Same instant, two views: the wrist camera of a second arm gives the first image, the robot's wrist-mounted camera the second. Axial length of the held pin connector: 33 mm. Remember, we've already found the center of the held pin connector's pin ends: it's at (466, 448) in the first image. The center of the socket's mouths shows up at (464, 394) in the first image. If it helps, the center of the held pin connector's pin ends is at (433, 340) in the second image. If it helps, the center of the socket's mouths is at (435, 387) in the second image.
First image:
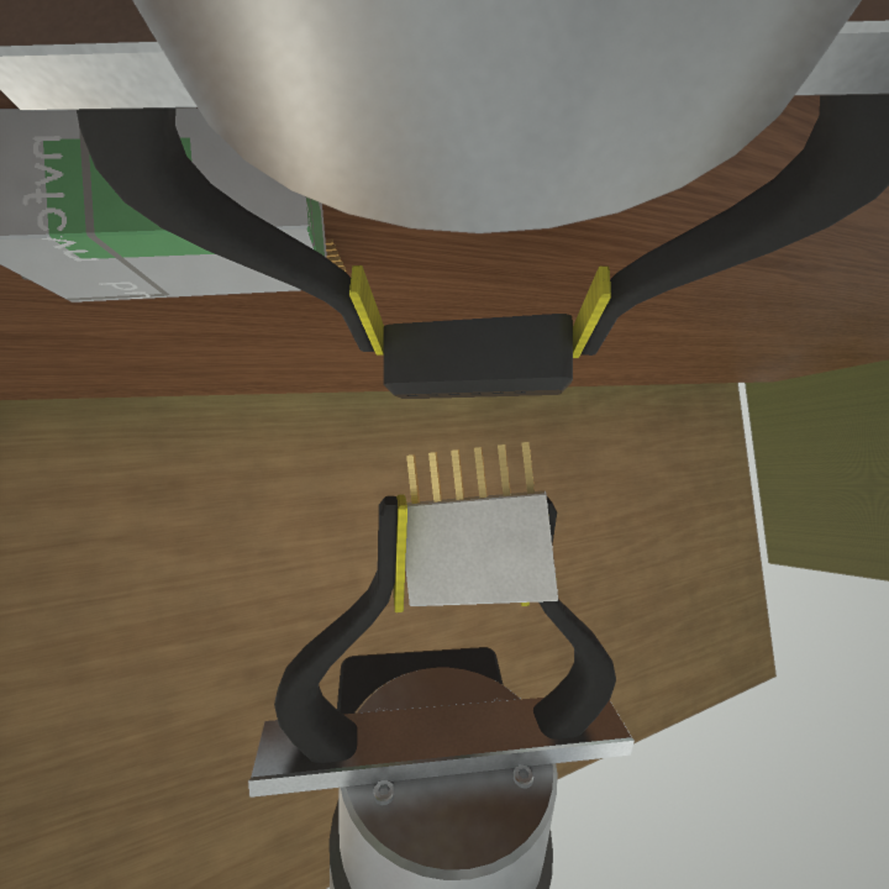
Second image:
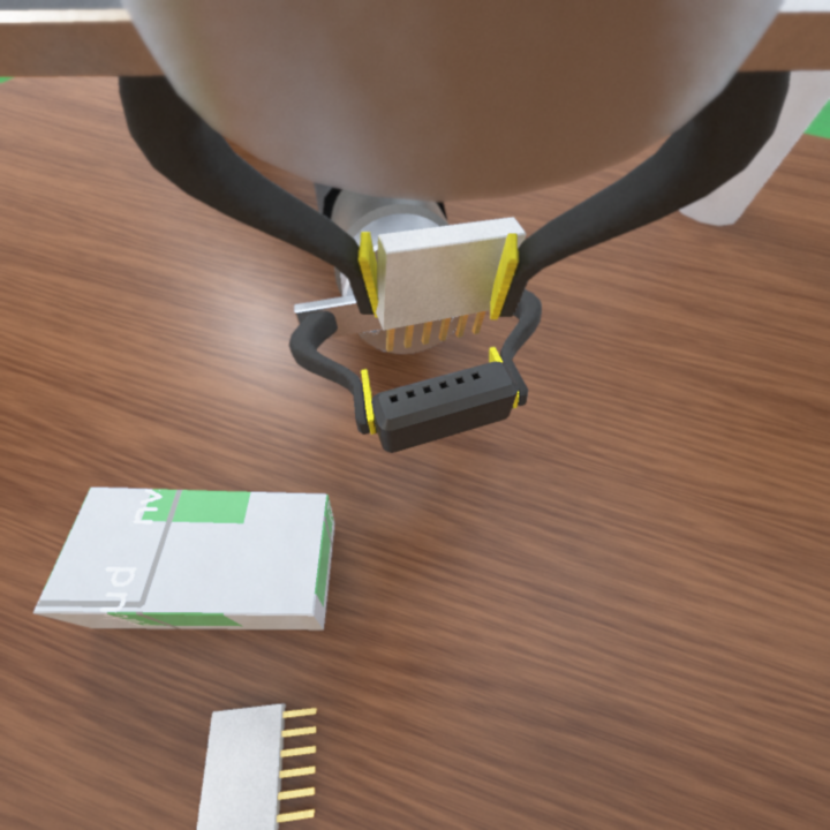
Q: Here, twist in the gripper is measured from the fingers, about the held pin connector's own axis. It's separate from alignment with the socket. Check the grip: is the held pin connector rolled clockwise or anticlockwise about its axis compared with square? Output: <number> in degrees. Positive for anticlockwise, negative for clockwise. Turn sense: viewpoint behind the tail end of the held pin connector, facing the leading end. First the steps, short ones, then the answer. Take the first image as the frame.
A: Across its leading end, its midline runs from (407, 455) to (528, 441)
Square in the fingers, that would run from (404, 455) to (525, 442)
So it's rolled about 22° anticlockwise
Answer: +22

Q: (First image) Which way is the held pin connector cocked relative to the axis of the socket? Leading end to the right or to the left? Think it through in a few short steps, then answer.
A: Leading end at (466, 448)
30 mm back along its center line: (481, 586)
If it were straight, that would be at (466, 587)
The difference has a component of 15.0 px to the right
At about 4.63 px/mm, that's 15.0 / 4.63 = 3.2 mm
Its tail end leans asin(3.2 / 30) = 6° that way, so its leading end points to the left
Answer: left

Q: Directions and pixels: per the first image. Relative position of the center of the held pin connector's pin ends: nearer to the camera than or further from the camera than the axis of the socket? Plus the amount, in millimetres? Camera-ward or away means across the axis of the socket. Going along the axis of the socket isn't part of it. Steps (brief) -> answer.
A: The first image: leading end at (466, 448), socket at (464, 394)
The second image: leading end at (433, 340), socket at (435, 387)
Let g be the gap along the axis, d the offset away from the first image's camera, and s the offset to the right in the first image
s ≈ 0.3 mm
In the first image it looks 11.8 mm out along the axis: 0.99 g + 0.13 d = 11.8
In the second image it looks 12.7 mm out along the axis: 0.58 g - 0.79 d + 0.19 s = 12.7
Solving: g = 12.8 mm, d = -6.6 mm
Answer: 6.6 mm nearer

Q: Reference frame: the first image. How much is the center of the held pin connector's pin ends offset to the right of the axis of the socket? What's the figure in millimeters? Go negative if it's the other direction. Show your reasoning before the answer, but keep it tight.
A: Leading end at (466, 448), socket at (464, 394)
Gap along the axis ≈ 12.8 mm
Pushed straight in, it lands at (466, 390)
Its miss has a component of 1.4 px to the right
Scale that way ≈ 4.44 px/mm
Offset = 1.4 / 4.44 = 0.3 mm
Answer: +0.3
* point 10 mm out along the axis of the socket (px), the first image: (465, 437)
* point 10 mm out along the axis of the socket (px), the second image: (436, 365)
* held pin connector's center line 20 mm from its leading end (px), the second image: (444, 282)
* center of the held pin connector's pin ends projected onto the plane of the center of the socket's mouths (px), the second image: (432, 369)
